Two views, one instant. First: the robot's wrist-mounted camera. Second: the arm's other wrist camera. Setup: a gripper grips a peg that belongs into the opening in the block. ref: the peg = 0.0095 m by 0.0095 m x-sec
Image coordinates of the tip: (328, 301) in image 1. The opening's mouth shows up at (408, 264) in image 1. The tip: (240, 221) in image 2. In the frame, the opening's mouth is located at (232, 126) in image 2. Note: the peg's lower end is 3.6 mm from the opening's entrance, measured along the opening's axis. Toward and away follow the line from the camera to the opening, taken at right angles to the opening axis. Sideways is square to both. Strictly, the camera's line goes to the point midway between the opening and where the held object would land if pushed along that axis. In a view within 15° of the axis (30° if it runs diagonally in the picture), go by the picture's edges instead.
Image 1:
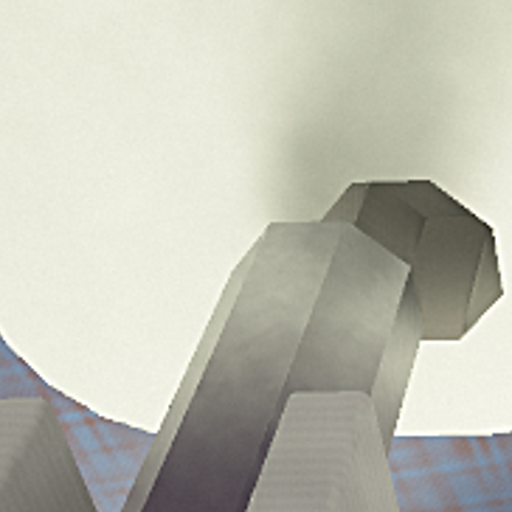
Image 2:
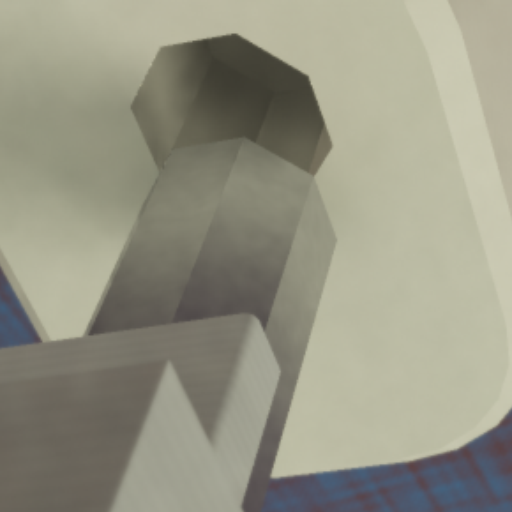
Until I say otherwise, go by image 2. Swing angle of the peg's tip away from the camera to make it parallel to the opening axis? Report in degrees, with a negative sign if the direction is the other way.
0

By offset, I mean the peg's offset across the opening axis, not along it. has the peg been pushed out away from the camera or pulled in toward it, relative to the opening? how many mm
pushed out away from the camera, 2.9 mm

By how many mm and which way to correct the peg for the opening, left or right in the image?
2.1 mm left

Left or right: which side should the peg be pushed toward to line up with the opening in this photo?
left

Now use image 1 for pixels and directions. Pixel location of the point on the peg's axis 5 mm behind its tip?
(308, 357)

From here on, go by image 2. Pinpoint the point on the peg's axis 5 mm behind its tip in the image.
(220, 276)

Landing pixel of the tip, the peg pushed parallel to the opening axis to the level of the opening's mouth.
(254, 185)

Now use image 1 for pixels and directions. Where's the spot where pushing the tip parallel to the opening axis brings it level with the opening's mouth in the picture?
(342, 264)

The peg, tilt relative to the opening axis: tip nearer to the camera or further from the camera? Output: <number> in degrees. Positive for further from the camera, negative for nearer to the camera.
0
